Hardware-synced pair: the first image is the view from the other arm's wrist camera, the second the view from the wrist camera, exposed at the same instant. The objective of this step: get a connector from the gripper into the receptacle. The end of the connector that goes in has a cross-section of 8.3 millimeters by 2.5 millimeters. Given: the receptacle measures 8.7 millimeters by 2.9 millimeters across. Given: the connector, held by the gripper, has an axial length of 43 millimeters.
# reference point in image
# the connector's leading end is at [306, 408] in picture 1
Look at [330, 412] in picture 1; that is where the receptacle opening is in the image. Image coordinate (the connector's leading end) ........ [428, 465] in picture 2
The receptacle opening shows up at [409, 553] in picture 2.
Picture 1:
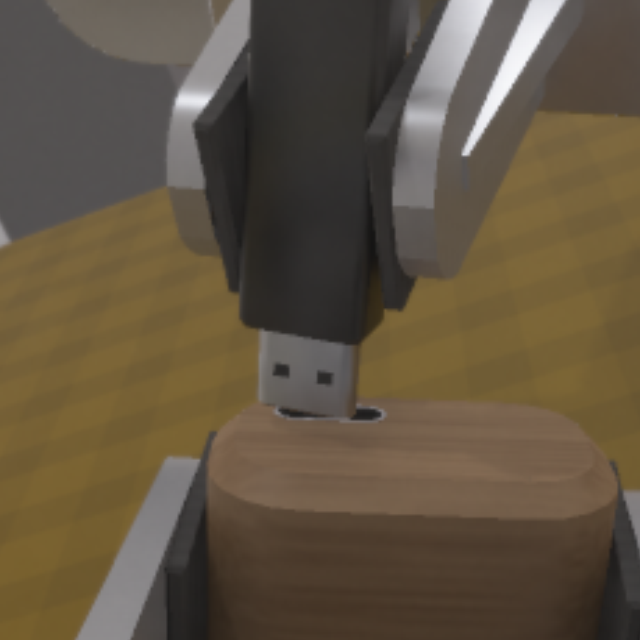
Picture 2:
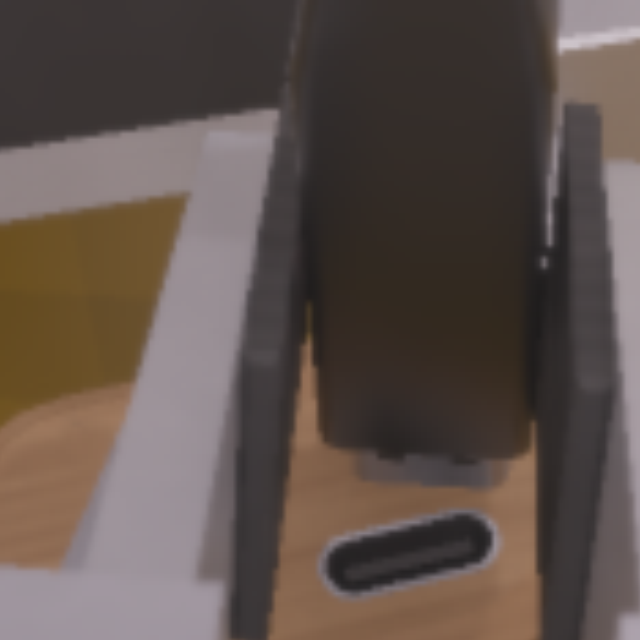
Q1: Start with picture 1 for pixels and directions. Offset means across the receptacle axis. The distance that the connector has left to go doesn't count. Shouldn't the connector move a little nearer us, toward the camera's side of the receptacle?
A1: No

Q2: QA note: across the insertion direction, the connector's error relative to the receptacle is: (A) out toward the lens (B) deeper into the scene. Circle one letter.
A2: A

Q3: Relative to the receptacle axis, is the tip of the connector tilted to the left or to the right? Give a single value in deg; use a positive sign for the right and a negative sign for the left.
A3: -1

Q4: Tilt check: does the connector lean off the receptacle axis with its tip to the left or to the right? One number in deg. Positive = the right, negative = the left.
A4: -1

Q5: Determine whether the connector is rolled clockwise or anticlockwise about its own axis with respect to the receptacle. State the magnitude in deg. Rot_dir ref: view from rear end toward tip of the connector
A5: clockwise, 19°

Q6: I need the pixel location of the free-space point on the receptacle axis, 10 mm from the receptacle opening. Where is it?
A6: [334, 298]

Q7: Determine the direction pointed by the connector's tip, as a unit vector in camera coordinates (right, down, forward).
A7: [-0.07, 0.92, 0.38]

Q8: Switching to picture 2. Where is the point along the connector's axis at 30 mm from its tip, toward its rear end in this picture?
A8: [426, 128]

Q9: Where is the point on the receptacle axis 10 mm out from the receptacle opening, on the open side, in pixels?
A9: [412, 461]

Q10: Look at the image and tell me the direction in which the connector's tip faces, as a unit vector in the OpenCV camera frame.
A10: [0.02, 0.60, 0.80]

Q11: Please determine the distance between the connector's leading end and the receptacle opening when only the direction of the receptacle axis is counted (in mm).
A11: 1.8 mm

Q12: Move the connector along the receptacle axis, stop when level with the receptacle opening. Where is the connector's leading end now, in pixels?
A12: [428, 482]

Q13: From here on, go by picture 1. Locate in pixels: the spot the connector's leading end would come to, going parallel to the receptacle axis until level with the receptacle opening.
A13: [305, 428]

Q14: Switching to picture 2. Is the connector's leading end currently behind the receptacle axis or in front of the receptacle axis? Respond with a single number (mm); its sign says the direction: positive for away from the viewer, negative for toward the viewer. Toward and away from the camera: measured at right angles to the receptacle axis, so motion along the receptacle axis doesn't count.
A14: 4.0

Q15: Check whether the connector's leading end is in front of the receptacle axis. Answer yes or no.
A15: no
